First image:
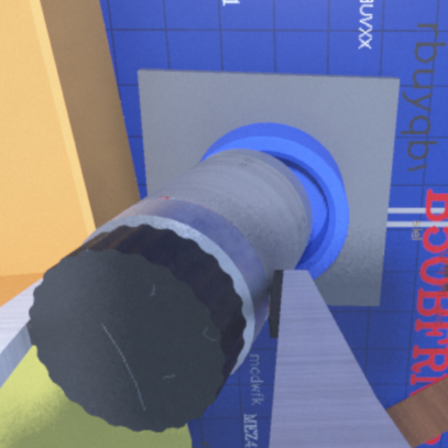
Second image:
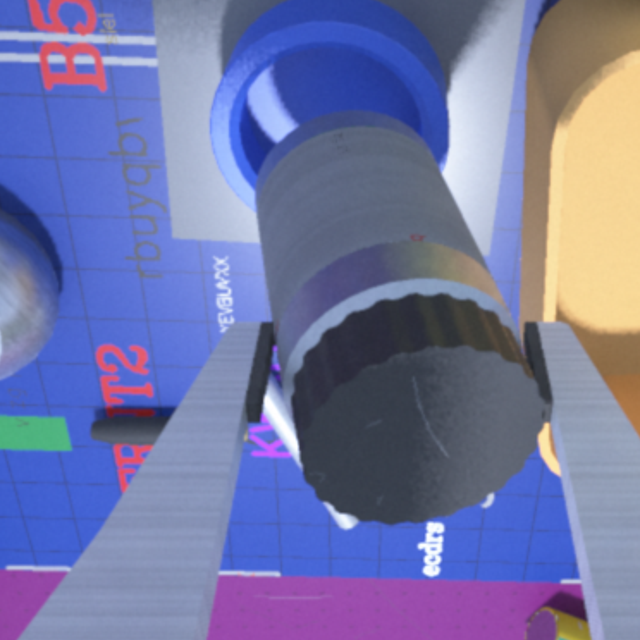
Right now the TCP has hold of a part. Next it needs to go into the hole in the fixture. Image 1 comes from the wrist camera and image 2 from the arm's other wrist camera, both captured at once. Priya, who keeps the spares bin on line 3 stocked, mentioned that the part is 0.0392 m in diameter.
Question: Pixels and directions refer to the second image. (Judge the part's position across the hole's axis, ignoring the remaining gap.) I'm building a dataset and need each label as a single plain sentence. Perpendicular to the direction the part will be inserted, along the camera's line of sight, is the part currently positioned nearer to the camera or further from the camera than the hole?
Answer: It is positioned further from the camera.
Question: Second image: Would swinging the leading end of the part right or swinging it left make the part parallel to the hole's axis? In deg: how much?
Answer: 12° right
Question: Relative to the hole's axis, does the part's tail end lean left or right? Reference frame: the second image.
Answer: right
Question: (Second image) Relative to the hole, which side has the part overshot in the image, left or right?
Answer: Right
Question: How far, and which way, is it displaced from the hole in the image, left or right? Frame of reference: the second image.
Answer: 4.8 mm right
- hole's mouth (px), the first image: [265, 219]
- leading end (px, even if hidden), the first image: [247, 213]
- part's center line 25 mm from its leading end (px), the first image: [218, 245]
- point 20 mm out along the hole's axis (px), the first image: [260, 245]
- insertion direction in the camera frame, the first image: [-0.01, -0.39, 0.92]
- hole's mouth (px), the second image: [330, 138]
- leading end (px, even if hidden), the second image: [346, 189]
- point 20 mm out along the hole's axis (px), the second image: [323, 183]
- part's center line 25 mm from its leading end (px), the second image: [367, 257]
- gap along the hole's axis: 11.1 mm
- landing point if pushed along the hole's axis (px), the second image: [349, 164]
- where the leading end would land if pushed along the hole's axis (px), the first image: [251, 200]
